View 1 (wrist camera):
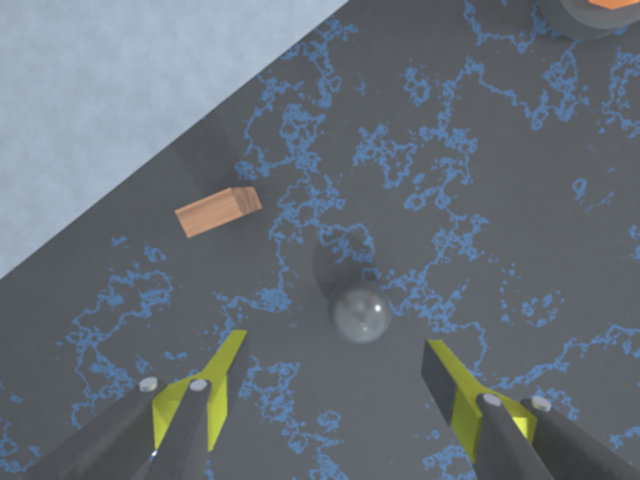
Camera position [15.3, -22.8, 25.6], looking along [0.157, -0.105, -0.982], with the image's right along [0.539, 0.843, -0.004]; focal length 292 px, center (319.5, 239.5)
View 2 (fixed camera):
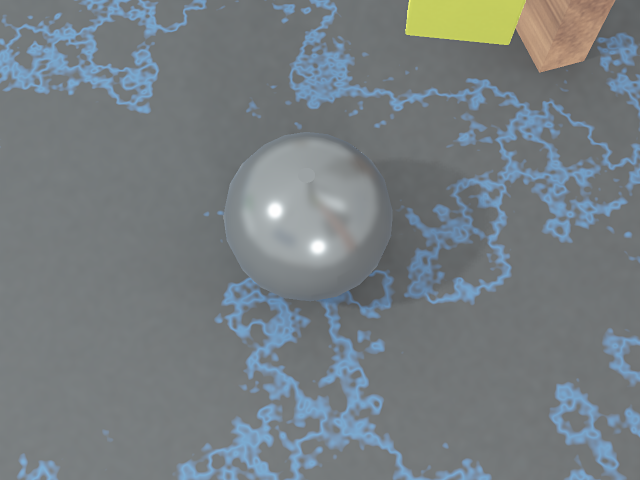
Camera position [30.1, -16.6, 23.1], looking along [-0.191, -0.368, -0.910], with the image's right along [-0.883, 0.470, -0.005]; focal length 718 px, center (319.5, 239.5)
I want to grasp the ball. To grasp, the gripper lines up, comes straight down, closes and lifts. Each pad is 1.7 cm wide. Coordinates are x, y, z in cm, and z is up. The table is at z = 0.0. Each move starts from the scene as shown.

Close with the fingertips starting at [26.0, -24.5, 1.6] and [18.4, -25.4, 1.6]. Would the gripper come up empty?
Yes

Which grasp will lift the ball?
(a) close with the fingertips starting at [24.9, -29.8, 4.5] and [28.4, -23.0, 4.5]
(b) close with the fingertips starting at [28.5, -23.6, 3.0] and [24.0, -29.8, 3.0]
(b)

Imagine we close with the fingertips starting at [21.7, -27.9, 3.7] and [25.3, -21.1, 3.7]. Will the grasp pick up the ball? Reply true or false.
false

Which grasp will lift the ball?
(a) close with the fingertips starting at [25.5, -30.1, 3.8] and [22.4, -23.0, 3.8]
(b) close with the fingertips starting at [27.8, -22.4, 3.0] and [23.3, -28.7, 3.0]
(b)

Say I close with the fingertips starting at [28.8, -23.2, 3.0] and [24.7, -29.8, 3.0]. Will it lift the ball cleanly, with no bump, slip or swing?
Yes
